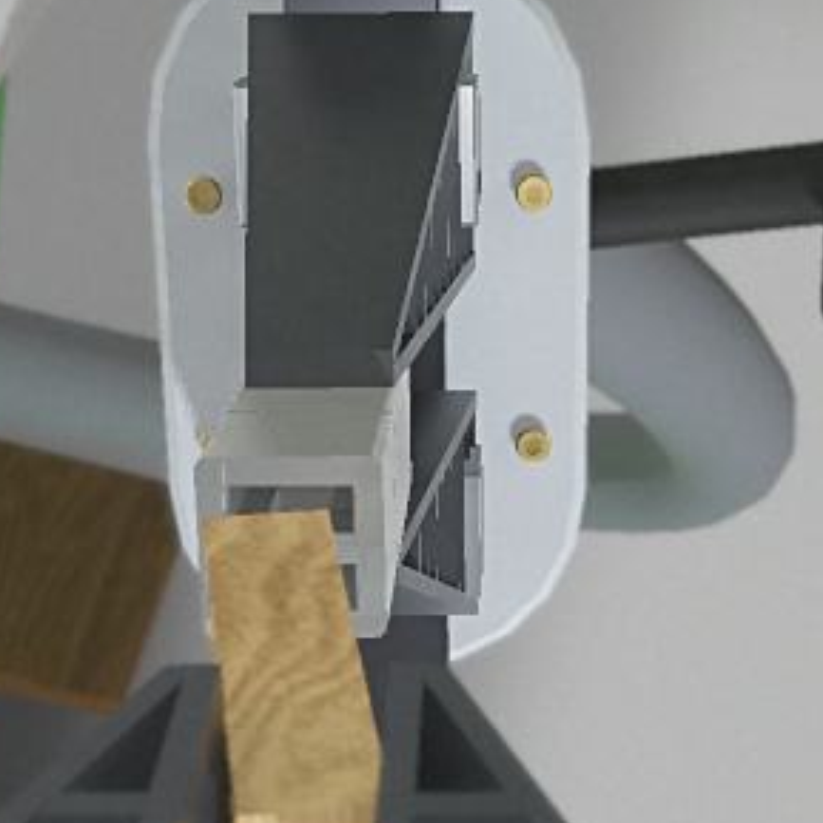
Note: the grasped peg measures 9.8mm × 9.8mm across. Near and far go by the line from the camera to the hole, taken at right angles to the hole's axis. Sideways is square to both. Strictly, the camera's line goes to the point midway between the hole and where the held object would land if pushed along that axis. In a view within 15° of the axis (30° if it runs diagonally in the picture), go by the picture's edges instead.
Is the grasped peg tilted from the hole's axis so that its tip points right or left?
left
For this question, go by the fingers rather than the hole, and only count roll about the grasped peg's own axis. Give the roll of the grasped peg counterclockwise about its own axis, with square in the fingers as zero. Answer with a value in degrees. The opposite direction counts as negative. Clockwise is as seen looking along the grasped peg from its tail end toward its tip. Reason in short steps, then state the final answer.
Across its tip, its midline runs from (205, 573) to (329, 563)
Square in the fingers, that would run from (205, 574) to (329, 562)
So it's rolled about 1° clockwise
Answer: -1
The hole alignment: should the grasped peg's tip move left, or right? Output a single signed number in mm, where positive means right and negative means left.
1.3
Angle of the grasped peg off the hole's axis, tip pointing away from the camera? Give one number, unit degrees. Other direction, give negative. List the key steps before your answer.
Tip at (268, 568)
30 mm back along its center line: (305, 796)
If it were straight, that would be at (220, 696)
The difference has a component of 73.4 px away from the camera
At about 13.98 px/mm, that's 73.4 / 13.98 = 5.3 mm
Its tail end leans asin(5.3 / 30) = 10° that way, so its tip points towards the camera
Answer: -10
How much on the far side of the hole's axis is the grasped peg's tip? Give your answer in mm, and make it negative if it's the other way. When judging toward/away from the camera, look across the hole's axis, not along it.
-3.0
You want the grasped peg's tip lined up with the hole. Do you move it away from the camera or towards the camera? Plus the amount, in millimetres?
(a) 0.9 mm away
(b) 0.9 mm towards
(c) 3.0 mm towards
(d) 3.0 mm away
d
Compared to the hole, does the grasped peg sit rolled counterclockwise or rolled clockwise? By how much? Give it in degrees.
0 degrees
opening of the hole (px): (291, 548)
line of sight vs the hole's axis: 17 degrees
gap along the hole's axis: 17.4 mm
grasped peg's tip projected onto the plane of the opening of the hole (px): (288, 512)
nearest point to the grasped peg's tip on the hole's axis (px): (270, 608)
